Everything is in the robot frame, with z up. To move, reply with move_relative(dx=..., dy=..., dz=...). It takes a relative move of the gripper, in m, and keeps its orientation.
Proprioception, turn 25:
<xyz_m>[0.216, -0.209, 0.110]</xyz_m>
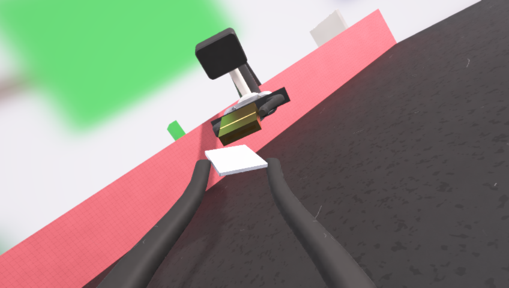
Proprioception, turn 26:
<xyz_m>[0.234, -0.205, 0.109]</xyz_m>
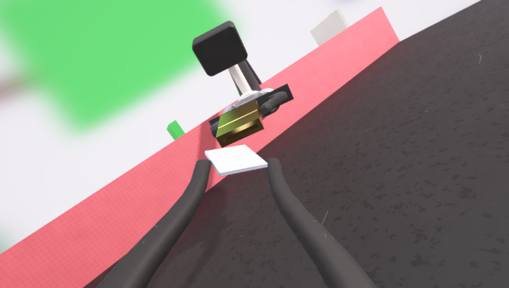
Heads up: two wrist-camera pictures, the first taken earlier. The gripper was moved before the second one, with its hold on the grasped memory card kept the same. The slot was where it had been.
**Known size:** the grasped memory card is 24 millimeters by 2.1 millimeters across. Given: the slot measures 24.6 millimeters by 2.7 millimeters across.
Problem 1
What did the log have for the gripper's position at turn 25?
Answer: [0.216, -0.209, 0.110]
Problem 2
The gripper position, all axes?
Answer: [0.234, -0.205, 0.109]
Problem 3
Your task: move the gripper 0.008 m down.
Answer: move_relative(dx=0.000, dy=0.000, dz=-0.008)
